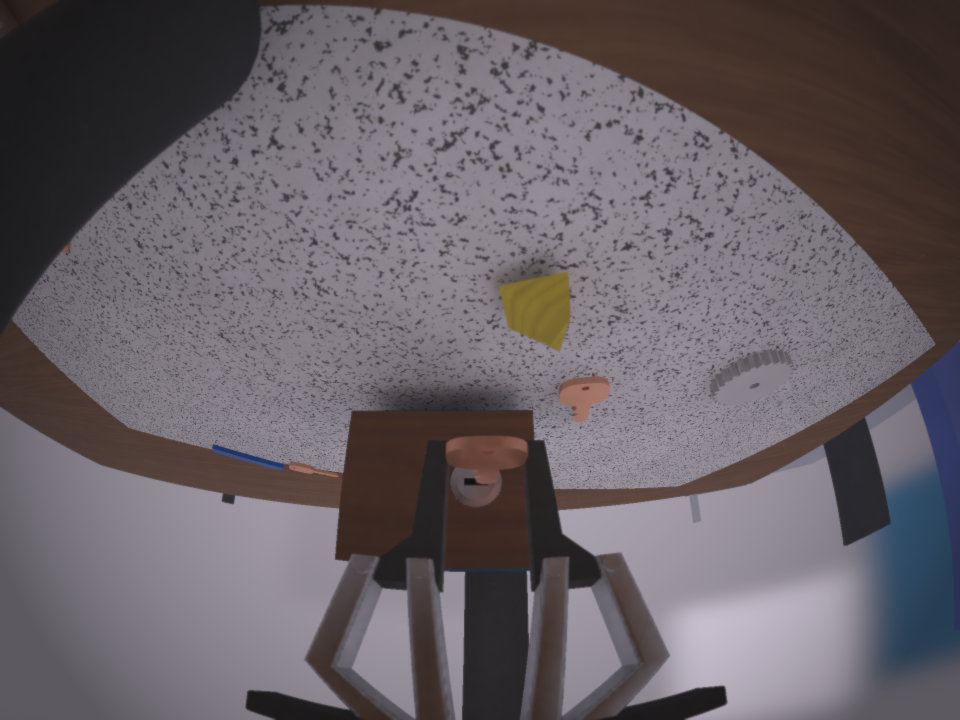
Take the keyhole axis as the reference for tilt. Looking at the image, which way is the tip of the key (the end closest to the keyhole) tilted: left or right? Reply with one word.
left
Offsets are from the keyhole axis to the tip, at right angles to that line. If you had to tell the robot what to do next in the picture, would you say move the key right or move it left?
I'd say move it left.
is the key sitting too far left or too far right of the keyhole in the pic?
too far right
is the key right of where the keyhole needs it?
yes
